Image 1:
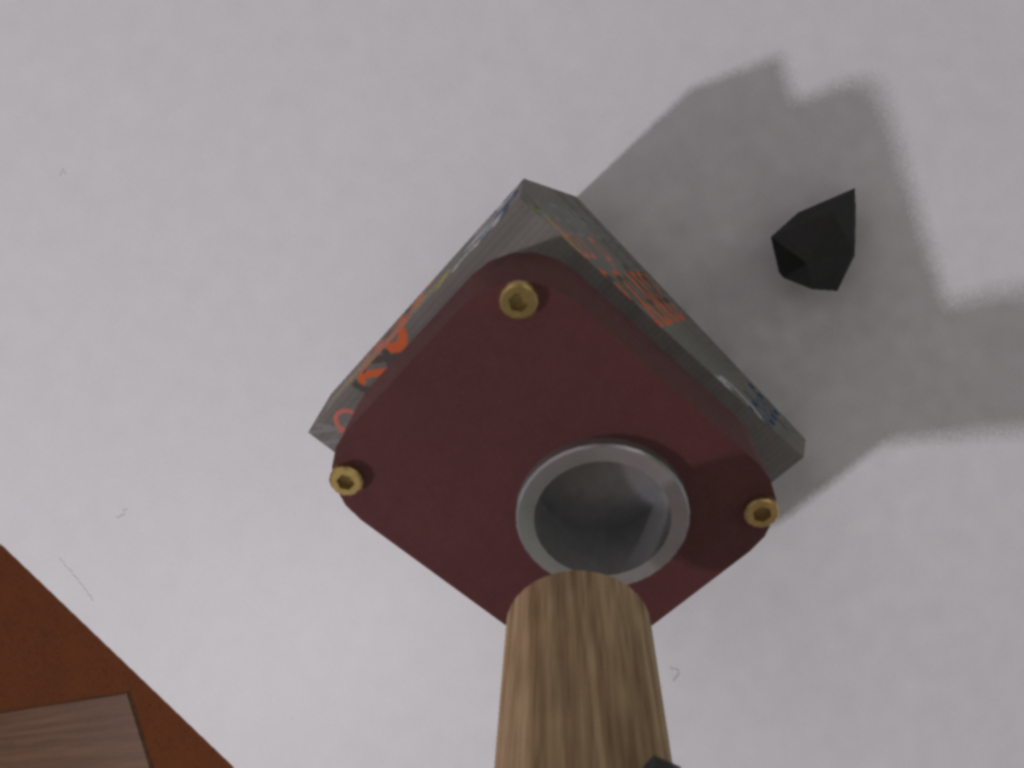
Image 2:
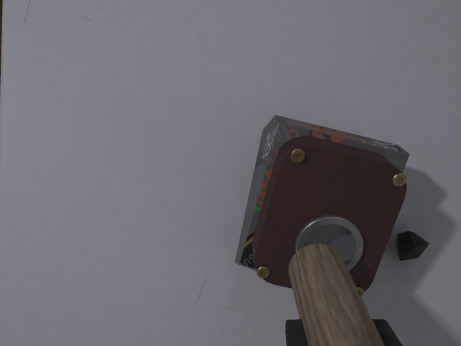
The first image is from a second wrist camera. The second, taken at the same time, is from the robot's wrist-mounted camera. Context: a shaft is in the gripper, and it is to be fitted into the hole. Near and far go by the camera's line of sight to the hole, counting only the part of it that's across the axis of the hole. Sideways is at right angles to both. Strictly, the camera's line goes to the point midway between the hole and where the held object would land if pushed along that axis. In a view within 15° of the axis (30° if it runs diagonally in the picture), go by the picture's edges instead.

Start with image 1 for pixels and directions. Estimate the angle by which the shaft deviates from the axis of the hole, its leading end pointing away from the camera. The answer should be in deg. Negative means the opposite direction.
0

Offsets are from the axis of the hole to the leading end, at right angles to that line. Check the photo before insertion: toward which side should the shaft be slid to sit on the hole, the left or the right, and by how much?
The right, 4.9 mm

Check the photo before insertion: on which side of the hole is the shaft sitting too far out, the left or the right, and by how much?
The left, 4.9 mm

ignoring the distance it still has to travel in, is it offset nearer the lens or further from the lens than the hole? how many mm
further from the lens, 7.4 mm

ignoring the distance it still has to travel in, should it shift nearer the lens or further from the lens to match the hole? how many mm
nearer the lens, 7.4 mm
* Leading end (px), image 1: (578,628)
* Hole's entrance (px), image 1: (602,520)
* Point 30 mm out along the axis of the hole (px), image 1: (614,652)
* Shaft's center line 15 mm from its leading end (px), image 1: (580,707)
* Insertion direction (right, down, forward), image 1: [0.05, -0.42, 0.90]
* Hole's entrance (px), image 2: (329,248)
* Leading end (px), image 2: (316,268)
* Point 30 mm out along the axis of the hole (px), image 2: (346,286)
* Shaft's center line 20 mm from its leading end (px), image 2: (326,297)
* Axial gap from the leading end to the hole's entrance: 17.3 mm
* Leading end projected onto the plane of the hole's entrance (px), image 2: (309,248)
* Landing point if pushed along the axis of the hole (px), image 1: (575,557)
